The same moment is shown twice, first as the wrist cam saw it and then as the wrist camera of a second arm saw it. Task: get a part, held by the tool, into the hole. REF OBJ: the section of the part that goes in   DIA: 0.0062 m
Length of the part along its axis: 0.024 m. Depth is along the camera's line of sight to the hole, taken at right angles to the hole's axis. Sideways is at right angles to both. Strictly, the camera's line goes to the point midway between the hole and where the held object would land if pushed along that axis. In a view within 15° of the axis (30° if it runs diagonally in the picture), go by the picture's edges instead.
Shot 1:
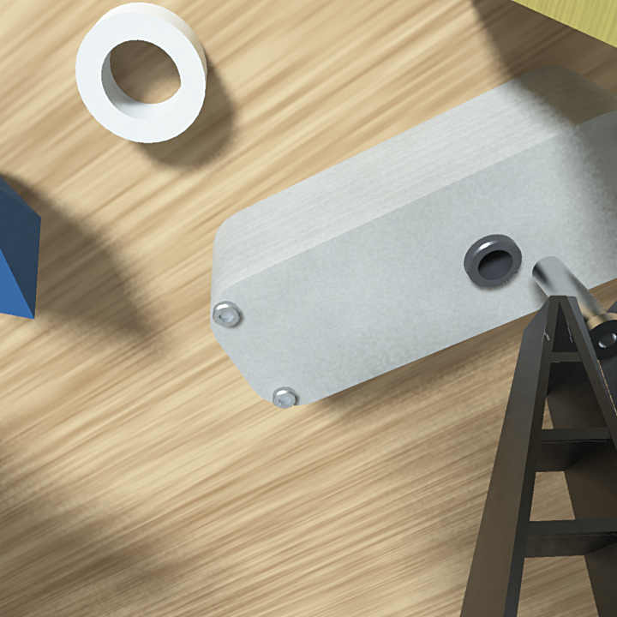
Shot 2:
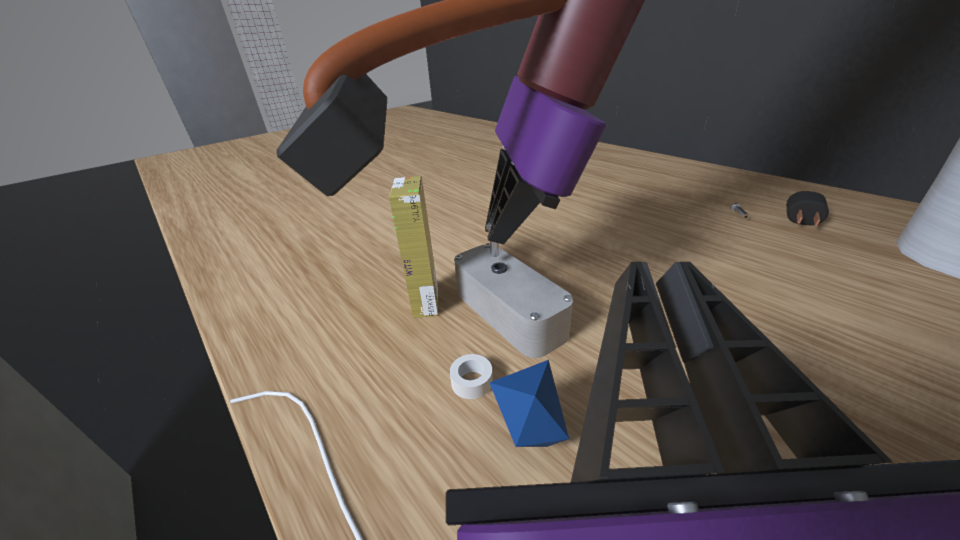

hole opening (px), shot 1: [495, 265]
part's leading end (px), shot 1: [547, 269]
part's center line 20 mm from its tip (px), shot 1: [595, 326]
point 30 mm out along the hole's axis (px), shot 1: [558, 358]
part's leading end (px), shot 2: [494, 254]
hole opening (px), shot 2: [499, 266]
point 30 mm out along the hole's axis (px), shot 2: [498, 229]
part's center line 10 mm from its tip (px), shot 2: [493, 243]
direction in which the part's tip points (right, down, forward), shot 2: [0.09, 0.82, 0.57]
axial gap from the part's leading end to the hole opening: 4.6 mm
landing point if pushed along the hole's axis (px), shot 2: [495, 260]
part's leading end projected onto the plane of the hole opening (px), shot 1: [538, 258]
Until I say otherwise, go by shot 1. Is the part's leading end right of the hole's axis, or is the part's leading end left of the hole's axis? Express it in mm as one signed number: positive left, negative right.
-7.6
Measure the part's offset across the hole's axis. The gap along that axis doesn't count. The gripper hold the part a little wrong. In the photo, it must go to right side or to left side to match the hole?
Left side
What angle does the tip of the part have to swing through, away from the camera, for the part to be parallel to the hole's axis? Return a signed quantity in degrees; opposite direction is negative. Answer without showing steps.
-2
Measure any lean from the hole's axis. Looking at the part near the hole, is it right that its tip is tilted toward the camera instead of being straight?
No
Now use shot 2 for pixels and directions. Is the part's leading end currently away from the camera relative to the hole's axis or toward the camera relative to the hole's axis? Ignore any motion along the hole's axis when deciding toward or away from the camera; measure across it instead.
away
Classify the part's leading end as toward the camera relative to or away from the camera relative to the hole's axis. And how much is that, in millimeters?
away, 8.5 mm
